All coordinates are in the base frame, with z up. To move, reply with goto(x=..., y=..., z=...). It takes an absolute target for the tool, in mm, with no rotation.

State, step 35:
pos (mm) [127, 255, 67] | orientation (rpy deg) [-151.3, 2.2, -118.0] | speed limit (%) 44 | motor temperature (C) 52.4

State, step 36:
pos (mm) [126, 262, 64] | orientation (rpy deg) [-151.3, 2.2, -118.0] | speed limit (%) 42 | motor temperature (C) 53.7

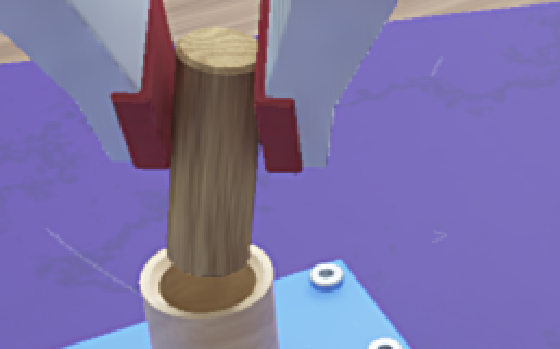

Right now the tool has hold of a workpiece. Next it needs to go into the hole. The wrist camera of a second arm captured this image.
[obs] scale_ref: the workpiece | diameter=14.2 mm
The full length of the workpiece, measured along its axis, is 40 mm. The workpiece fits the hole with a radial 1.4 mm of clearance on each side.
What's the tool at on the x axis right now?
126

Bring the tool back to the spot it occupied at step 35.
goto(x=127, y=255, z=67)
